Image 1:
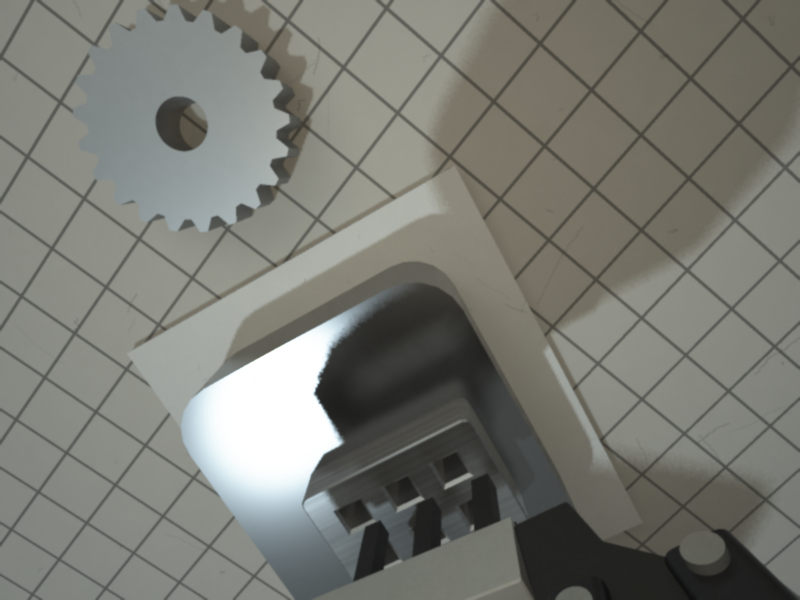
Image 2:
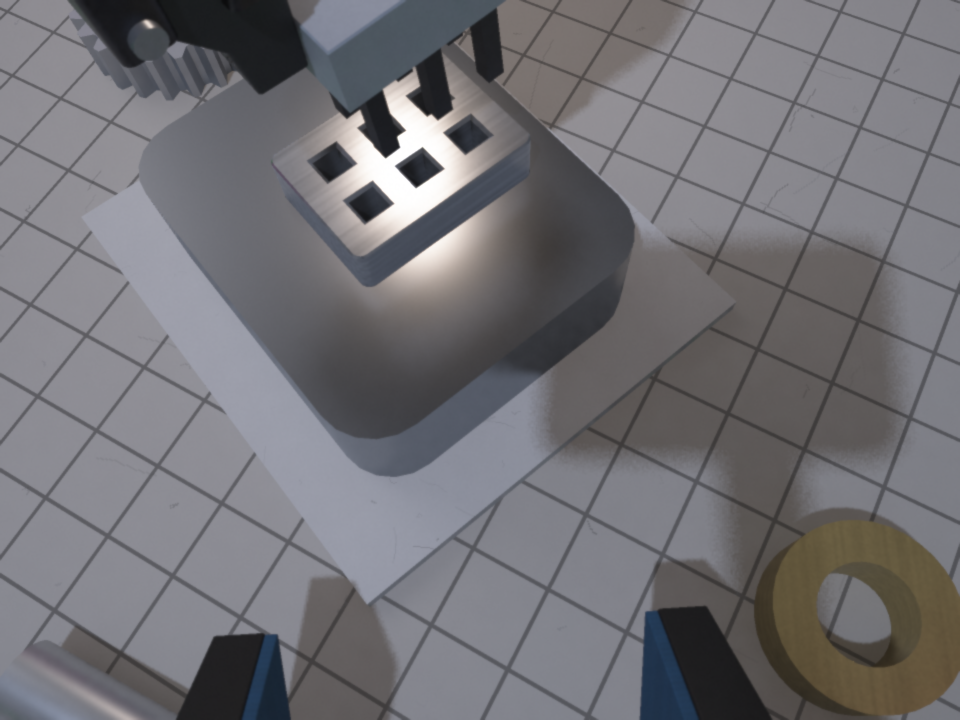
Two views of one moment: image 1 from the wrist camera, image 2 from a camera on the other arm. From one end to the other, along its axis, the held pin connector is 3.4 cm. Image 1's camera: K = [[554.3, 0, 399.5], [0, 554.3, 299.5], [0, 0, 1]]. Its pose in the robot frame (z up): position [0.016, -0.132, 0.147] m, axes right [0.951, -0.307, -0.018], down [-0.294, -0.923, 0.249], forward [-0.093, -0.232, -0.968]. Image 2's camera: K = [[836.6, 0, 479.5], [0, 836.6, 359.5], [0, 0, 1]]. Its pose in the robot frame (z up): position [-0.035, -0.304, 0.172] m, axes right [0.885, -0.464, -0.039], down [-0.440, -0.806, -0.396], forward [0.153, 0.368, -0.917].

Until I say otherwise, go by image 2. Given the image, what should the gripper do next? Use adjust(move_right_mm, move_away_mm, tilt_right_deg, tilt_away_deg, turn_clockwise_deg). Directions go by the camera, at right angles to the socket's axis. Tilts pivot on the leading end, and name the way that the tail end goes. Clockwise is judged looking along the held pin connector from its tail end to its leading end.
adjust(-5.4, -3.9, 4, 1, 0)

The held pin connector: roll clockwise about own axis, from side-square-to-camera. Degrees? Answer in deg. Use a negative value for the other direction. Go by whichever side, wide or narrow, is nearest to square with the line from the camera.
-26
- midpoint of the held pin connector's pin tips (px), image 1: (443, 530)
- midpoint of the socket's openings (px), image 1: (415, 514)
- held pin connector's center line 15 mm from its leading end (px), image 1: (442, 588)
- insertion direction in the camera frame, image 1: [0.02, -0.25, 0.97]
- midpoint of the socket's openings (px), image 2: (400, 148)
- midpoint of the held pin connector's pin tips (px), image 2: (419, 90)
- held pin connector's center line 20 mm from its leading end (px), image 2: (398, 7)
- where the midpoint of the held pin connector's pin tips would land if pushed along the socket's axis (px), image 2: (425, 127)
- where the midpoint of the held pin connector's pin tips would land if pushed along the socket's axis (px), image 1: (440, 499)
